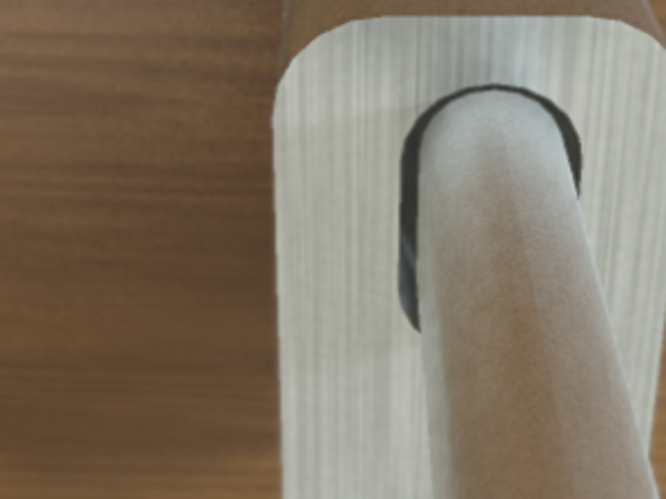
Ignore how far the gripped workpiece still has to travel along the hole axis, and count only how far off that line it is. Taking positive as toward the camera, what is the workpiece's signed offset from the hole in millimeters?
+1 mm

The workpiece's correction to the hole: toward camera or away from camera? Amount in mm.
Away from camera, 1 mm.

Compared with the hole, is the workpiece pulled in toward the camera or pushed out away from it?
Pulled in
